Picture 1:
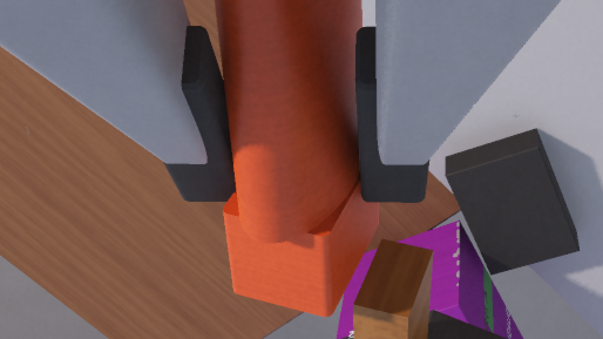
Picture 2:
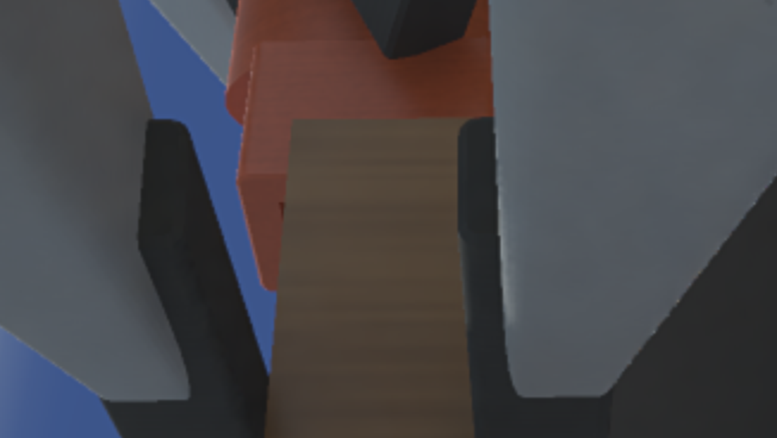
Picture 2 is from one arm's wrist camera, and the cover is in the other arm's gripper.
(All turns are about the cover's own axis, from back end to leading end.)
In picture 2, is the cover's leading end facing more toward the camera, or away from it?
Toward

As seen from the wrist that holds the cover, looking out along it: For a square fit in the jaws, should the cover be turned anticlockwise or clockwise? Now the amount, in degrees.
Anticlockwise, 18.8 deg
